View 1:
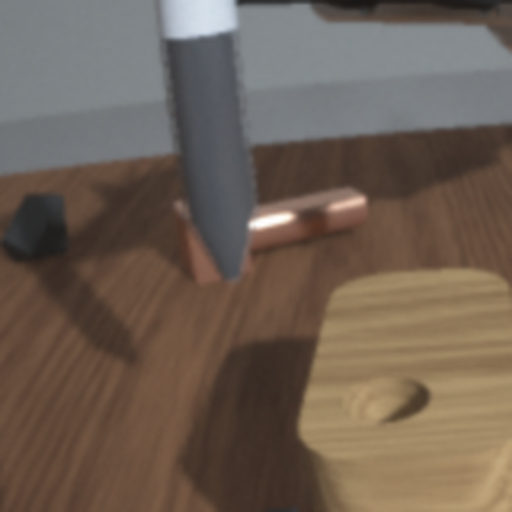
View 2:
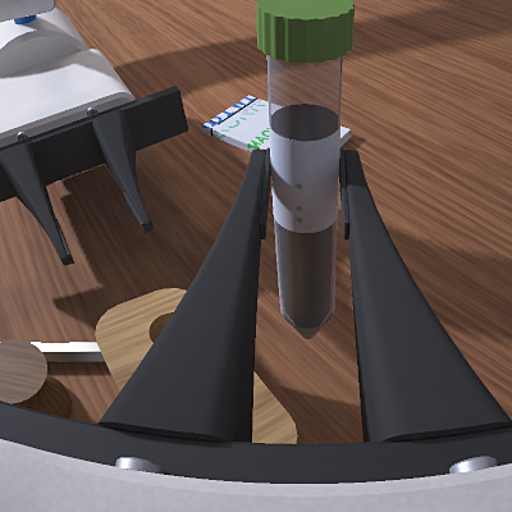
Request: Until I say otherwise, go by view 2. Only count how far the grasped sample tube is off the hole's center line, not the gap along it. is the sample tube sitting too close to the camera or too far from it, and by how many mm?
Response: too close to the camera, 15.5 mm
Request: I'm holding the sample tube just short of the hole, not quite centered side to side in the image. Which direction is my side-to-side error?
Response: Rightward.
